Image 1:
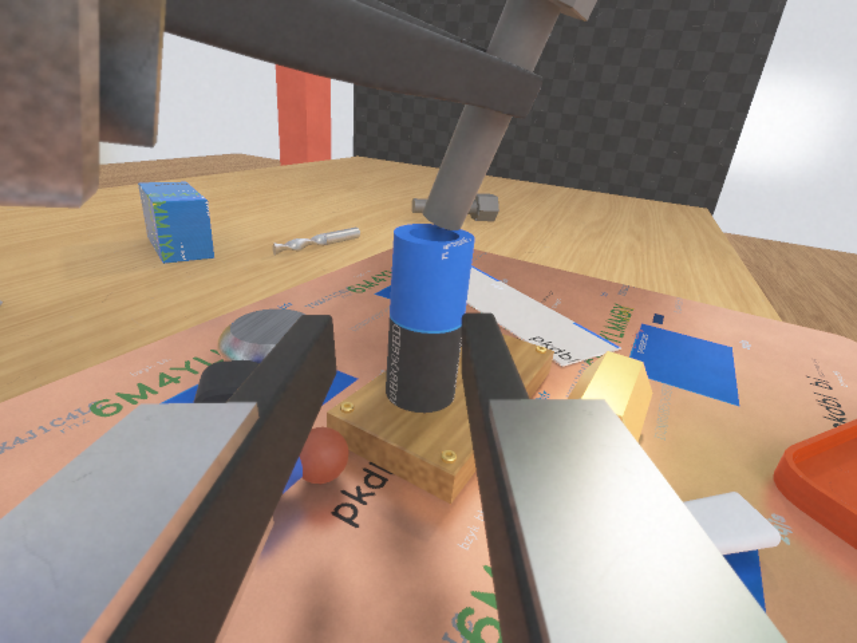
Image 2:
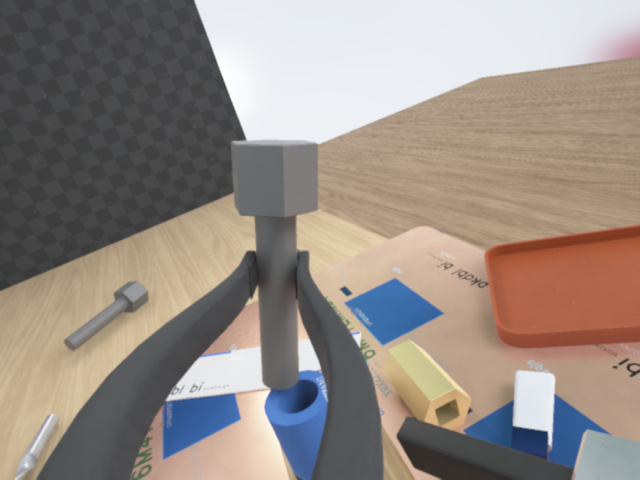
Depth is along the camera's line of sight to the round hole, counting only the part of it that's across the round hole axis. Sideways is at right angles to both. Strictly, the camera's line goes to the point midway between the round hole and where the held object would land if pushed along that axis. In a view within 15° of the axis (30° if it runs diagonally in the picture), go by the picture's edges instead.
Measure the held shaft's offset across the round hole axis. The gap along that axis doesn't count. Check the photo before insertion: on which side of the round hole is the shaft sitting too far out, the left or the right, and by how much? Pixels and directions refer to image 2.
The left, 3 mm
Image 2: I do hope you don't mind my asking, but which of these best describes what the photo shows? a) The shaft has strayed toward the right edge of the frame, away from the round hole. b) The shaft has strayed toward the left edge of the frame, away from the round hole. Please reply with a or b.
b
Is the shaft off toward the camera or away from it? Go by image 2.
away
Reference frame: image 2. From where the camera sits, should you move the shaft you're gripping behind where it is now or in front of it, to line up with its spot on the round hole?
In front
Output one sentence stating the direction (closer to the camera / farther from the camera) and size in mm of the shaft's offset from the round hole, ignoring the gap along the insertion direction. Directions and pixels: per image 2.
The shaft is 12 mm farther from the camera.
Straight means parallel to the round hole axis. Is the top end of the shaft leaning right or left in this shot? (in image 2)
Right.
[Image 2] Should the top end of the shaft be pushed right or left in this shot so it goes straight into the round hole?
Left.
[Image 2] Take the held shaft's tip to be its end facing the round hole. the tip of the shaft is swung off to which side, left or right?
left
